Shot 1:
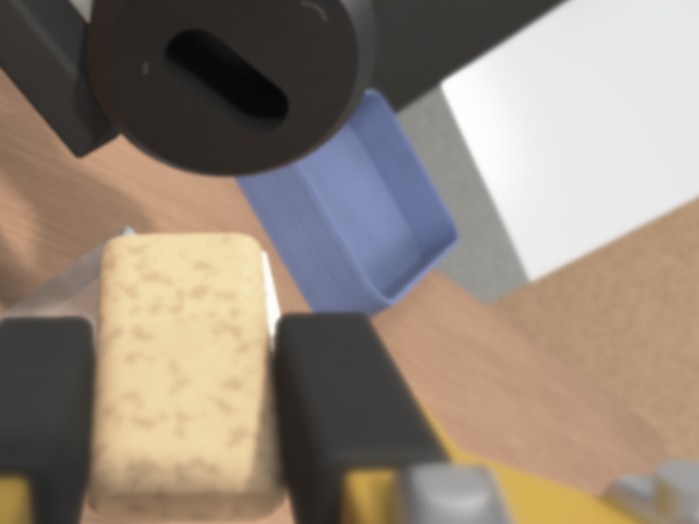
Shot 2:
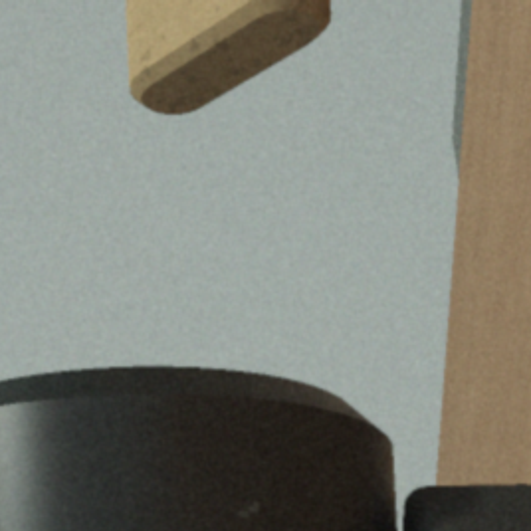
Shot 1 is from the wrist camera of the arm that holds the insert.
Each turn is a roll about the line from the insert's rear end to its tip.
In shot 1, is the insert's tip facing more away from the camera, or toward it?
away
